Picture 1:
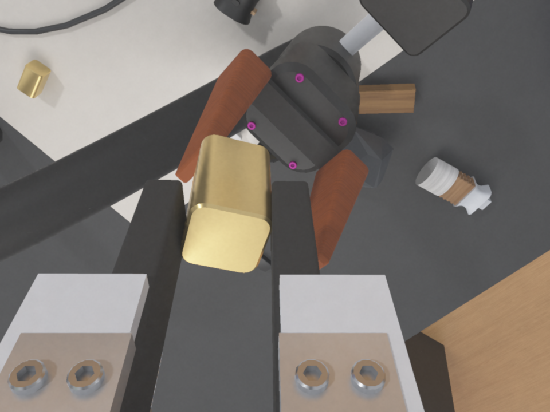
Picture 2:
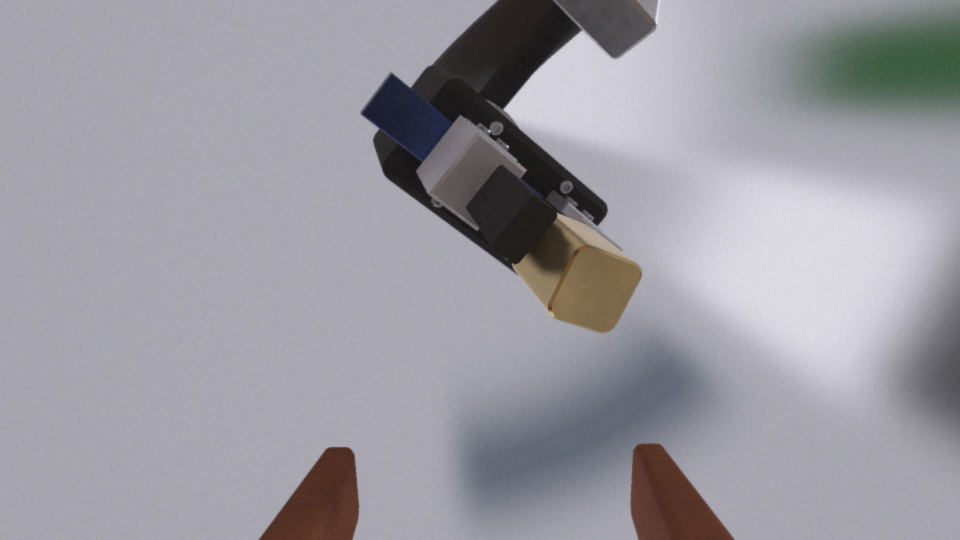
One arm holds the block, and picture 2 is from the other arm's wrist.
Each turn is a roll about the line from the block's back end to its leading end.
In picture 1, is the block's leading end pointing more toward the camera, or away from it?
Away

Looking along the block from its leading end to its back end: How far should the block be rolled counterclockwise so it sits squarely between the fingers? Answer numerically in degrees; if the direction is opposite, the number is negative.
-16

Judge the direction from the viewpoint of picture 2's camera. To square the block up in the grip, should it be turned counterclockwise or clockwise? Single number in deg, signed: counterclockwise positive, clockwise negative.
-16
